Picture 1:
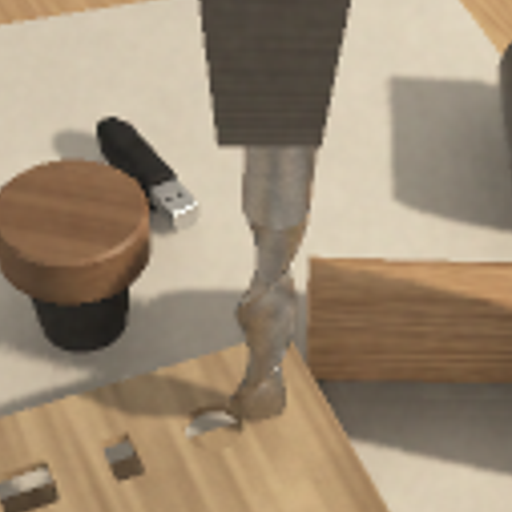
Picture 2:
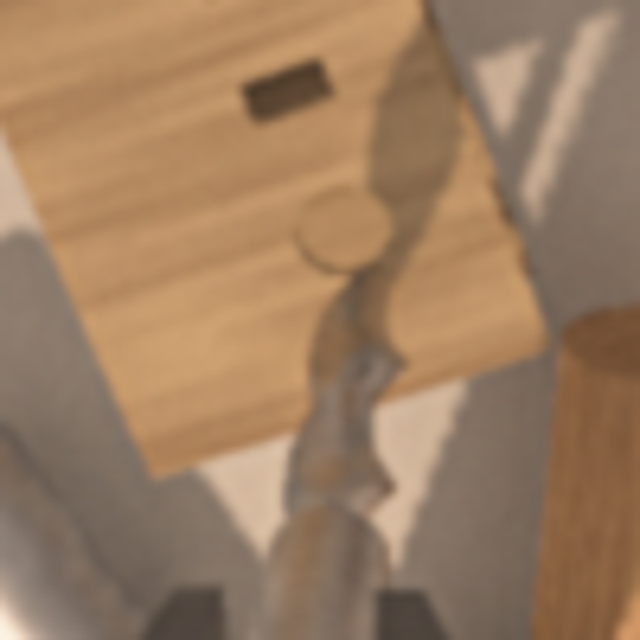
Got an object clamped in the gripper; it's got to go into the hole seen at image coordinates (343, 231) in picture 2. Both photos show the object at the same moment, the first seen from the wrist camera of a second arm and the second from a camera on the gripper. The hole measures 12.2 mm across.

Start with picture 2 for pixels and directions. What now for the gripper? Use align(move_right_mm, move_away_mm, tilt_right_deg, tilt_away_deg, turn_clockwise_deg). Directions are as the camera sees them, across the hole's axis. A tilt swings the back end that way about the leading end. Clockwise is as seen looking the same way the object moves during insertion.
align(-3.0, -9.0, 4, -3, 0)
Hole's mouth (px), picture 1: (213, 427)
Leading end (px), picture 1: (256, 407)
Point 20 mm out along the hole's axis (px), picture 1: (212, 365)
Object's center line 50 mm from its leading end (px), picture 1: (271, 248)
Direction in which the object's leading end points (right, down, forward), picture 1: [-0.15, 0.60, 0.78]
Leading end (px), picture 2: (366, 305)
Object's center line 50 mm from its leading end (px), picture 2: (338, 499)
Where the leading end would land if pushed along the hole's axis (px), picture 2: (366, 297)
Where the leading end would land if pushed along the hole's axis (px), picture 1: (256, 415)
